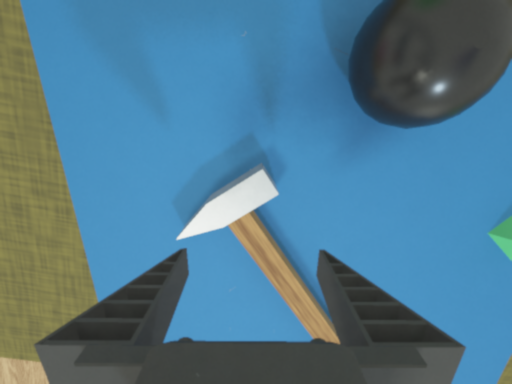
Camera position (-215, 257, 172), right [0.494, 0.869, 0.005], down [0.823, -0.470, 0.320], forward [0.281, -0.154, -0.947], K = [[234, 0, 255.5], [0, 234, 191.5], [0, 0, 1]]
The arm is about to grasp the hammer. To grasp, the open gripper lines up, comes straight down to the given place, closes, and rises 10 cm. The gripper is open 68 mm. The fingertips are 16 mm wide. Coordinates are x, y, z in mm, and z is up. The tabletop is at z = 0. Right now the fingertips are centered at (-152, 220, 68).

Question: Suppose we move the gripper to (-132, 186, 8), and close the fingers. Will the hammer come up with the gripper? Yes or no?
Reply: No

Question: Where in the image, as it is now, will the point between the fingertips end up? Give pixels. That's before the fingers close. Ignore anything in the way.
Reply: (229, 252)

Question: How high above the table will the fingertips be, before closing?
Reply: 8 mm
